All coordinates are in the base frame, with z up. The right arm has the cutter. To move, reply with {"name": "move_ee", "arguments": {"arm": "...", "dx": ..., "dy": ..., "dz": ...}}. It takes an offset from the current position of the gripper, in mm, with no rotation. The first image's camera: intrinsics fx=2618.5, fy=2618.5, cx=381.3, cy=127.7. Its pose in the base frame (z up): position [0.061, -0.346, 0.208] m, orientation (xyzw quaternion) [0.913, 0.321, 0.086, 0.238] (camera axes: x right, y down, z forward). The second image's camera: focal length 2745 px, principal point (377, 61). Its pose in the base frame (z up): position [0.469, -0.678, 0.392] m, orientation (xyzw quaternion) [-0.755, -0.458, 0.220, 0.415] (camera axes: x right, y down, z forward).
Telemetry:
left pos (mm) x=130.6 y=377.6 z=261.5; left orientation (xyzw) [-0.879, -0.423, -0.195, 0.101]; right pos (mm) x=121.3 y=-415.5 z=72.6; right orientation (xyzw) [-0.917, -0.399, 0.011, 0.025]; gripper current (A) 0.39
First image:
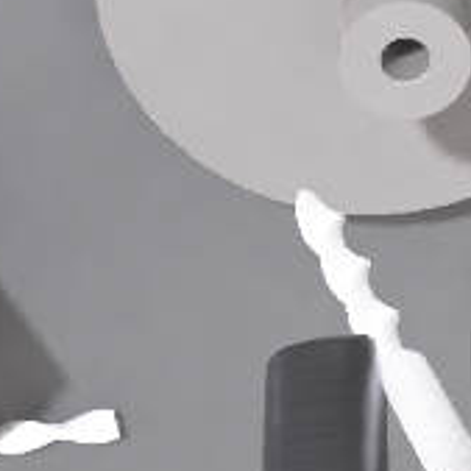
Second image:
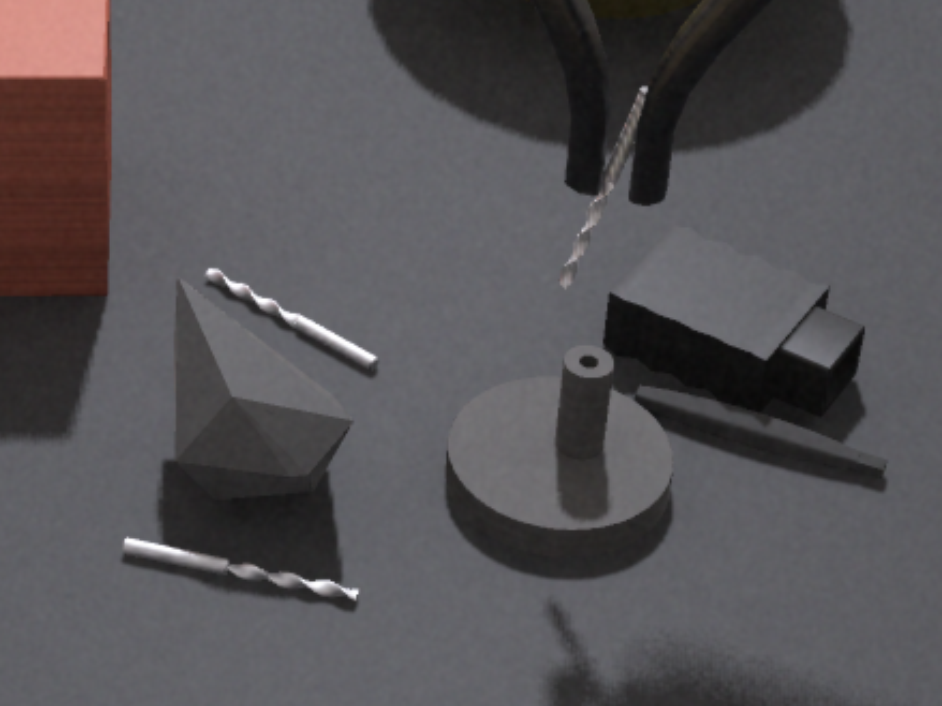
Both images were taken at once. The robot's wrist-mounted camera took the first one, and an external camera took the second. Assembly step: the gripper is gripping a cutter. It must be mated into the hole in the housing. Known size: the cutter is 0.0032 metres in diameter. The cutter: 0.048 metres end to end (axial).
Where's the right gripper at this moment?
x=121.3 y=-415.5 z=72.6
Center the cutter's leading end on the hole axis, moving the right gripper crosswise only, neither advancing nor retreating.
{"name": "move_ee", "arguments": {"arm": "right", "dx": 4.3, "dy": 5.4, "dz": 0.0}}
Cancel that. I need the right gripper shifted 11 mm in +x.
{"name": "move_ee", "arguments": {"arm": "right", "dx": 11.0, "dy": 0.0, "dz": 0.0}}
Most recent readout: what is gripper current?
0.39 A
